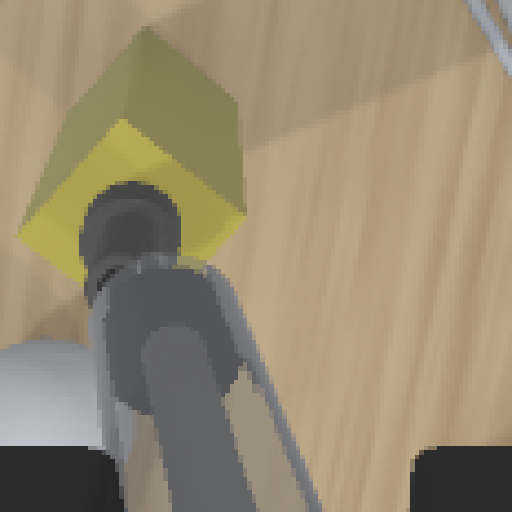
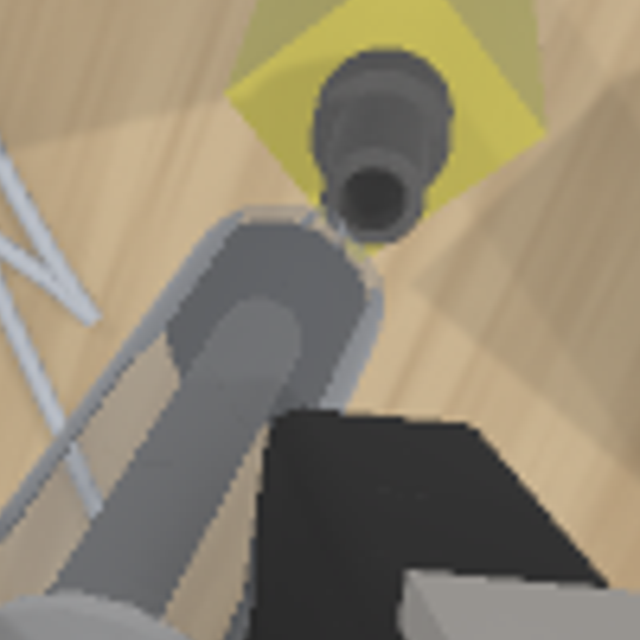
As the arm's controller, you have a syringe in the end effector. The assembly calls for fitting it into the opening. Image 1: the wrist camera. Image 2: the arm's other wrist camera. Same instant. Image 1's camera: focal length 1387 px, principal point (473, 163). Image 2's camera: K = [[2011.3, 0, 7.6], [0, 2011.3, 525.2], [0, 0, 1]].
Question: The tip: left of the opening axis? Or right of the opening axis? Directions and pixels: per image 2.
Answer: left
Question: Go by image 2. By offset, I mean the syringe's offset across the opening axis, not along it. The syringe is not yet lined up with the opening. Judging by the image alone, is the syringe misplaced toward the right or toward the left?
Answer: Toward the left
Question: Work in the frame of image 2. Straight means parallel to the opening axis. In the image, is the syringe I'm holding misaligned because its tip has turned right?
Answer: Yes
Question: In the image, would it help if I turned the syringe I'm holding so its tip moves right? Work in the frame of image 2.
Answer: No
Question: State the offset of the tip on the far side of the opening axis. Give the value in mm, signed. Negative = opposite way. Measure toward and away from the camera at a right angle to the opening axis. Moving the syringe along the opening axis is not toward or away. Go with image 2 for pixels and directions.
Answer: 2.7
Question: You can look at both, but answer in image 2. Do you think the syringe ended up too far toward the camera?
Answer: No
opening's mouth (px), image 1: (121, 289)
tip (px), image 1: (151, 266)
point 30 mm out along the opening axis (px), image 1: (103, 398)
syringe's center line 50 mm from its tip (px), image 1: (202, 464)
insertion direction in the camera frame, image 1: [-0.18, -0.27, 0.95]
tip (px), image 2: (324, 225)
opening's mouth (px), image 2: (373, 199)
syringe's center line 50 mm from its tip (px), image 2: (180, 475)
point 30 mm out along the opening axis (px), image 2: (355, 343)
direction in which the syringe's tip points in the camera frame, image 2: [0.32, -0.45, 0.84]
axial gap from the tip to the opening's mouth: 0.4 mm
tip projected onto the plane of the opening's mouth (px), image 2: (325, 224)
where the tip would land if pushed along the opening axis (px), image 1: (151, 265)
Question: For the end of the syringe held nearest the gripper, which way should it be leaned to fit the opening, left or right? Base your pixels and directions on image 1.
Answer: left
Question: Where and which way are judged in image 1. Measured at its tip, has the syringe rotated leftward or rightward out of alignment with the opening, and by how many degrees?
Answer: Leftward, 7°
